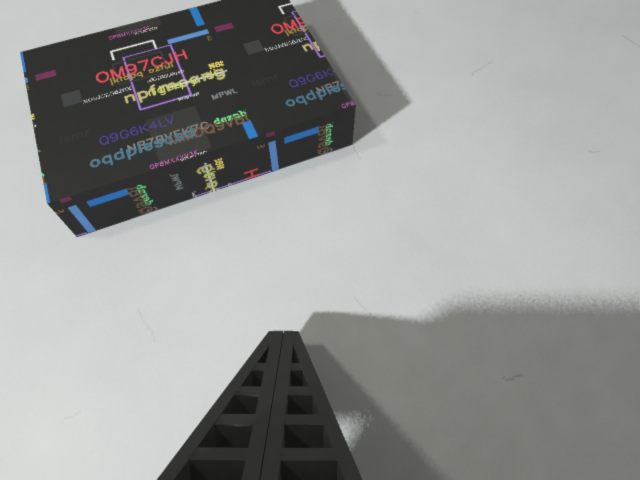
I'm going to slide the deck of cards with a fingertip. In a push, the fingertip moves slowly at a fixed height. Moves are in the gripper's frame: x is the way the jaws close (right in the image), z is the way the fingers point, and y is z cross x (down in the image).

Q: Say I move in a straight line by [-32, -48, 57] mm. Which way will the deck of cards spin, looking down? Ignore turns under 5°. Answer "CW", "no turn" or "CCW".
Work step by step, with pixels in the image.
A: The push goes from [284, 347] to [201, 136].
In the image, it goes mostly up.
The center of mass is at [188, 99]. Projected to the push's height, it's at [190, 105].
The push's line passes through the center of mass.
Pushing up, through the center of mass, slides it with almost no turn.
Answer: no turn

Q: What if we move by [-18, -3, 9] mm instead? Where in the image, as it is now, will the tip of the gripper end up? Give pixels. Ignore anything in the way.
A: [222, 319]
